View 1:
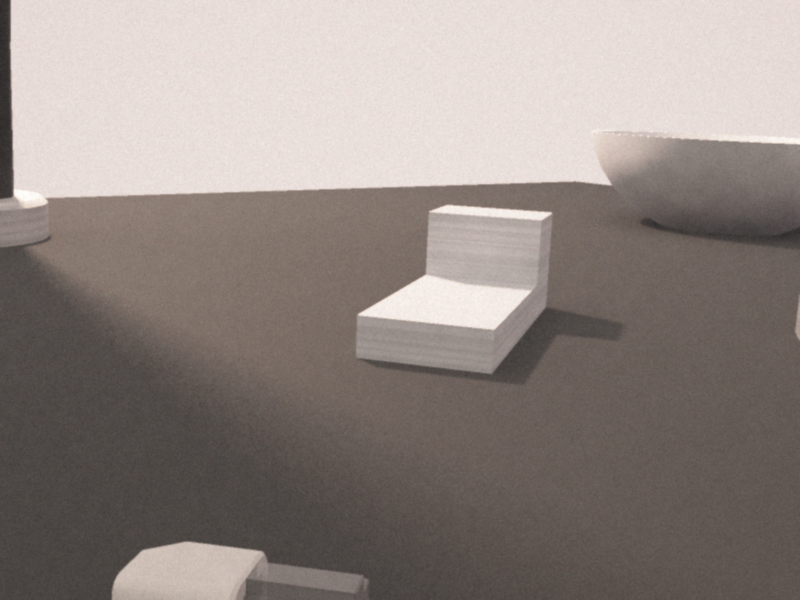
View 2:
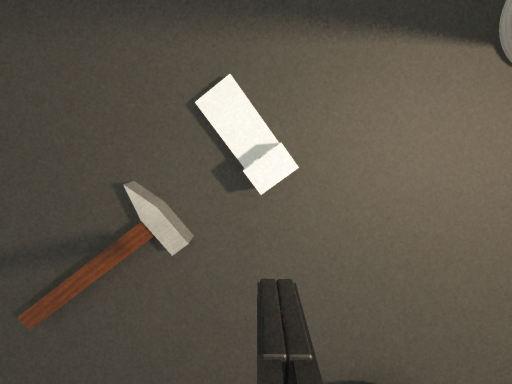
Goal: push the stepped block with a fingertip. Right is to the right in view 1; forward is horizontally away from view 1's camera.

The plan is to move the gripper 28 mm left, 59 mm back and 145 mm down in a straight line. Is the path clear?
No
